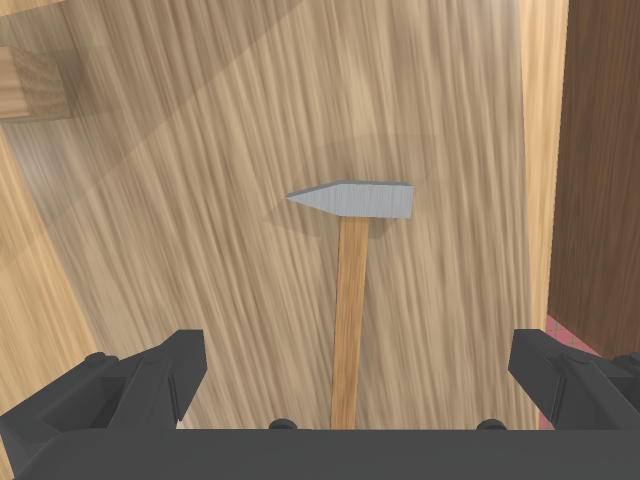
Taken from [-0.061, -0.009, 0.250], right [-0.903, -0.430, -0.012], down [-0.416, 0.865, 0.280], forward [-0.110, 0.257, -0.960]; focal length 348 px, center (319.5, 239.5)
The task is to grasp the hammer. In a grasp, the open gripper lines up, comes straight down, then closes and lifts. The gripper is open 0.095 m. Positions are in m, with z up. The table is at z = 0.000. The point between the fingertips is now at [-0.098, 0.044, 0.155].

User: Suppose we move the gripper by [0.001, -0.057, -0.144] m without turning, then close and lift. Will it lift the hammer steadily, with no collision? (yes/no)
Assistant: no

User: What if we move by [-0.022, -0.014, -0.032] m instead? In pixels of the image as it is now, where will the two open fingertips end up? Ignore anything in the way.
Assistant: [294, 296] and [534, 296]

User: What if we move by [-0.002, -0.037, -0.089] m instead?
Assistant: [287, 199] and [466, 197]
